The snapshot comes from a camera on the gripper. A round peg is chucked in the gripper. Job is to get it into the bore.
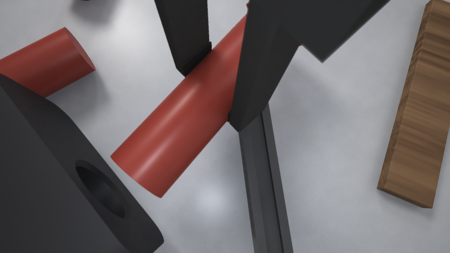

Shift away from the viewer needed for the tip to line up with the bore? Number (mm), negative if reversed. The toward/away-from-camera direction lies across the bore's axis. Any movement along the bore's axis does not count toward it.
-1.6
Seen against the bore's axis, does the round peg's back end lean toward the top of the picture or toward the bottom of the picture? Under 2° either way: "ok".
Up
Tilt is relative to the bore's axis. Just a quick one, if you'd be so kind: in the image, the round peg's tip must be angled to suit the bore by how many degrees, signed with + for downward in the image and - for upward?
-8.0°
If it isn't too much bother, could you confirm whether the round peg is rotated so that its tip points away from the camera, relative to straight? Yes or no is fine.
No
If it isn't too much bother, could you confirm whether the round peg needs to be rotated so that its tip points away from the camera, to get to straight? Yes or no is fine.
Yes
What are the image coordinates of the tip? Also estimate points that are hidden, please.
(136, 176)
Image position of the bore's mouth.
(105, 188)
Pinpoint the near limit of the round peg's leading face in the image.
(133, 179)
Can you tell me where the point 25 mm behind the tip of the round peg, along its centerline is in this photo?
(174, 134)
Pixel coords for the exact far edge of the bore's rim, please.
(112, 183)
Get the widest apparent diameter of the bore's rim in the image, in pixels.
69
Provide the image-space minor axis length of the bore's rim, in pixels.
20
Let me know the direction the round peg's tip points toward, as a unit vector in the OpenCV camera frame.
[-0.63, 0.74, -0.24]
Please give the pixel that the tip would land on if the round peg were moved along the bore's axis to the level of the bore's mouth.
(113, 196)
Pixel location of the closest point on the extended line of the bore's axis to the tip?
(128, 169)
